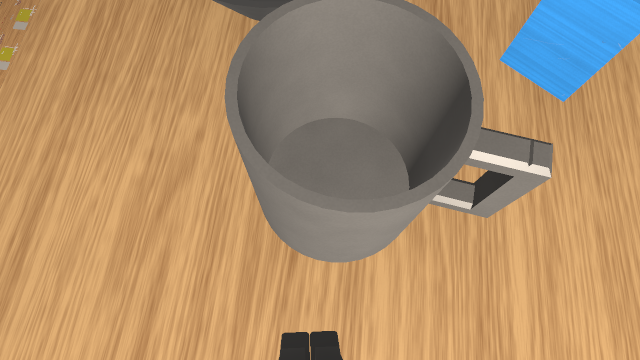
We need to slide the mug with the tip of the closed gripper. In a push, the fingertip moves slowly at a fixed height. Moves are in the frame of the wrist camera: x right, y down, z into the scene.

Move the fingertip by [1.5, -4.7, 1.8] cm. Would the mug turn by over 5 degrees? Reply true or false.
false

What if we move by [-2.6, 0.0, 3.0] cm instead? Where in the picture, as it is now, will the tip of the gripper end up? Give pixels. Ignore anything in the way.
[244, 310]
